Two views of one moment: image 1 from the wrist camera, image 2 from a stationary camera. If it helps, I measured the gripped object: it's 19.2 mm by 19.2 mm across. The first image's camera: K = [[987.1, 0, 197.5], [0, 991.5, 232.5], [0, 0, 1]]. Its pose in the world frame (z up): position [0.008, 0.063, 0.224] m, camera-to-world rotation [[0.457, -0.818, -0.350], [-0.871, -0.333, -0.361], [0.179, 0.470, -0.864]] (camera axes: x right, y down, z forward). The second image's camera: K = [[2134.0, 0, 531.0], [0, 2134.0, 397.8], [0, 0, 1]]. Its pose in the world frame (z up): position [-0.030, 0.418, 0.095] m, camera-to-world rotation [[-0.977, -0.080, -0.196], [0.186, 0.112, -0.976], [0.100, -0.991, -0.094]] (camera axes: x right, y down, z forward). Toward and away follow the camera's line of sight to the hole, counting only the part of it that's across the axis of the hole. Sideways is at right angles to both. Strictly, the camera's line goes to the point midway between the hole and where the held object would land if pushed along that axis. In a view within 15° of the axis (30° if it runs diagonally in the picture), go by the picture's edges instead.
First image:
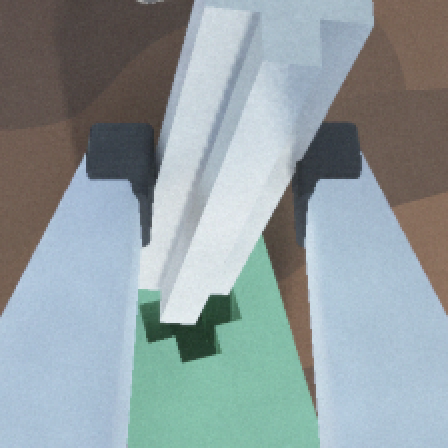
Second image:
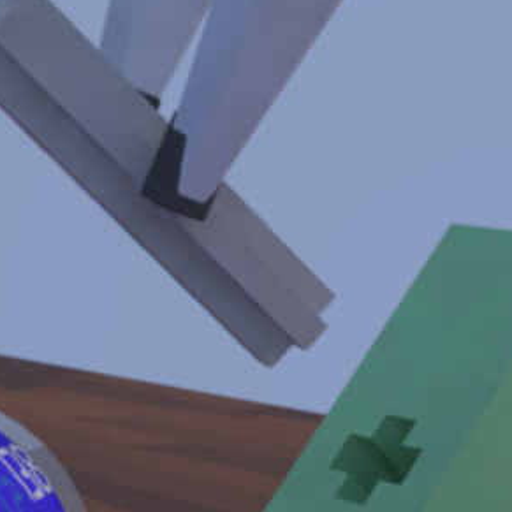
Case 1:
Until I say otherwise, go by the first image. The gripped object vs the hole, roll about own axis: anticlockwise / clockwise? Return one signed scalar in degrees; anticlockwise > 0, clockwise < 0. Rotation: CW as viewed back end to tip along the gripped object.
-15
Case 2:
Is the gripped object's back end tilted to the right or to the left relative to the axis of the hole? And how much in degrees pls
right, 11°
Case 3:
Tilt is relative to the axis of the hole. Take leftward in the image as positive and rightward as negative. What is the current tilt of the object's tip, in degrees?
11°
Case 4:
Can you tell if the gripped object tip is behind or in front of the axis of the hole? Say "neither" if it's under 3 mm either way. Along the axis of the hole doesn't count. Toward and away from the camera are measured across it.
in front
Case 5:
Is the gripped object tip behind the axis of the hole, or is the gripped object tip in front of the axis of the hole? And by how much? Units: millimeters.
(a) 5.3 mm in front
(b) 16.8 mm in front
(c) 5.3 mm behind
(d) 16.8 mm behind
a
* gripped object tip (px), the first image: [178, 275]
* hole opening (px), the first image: [190, 312]
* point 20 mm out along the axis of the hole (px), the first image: [187, 281]
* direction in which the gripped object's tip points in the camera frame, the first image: [-0.16, 0.41, 0.90]
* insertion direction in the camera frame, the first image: [0.02, 0.39, 0.92]
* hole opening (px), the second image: [375, 458]
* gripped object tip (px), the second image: [297, 329]
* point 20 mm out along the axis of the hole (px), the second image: [324, 402]
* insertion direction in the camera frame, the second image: [0.47, 0.60, 0.65]
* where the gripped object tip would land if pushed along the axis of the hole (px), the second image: [395, 441]
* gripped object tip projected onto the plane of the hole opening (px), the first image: [185, 335]
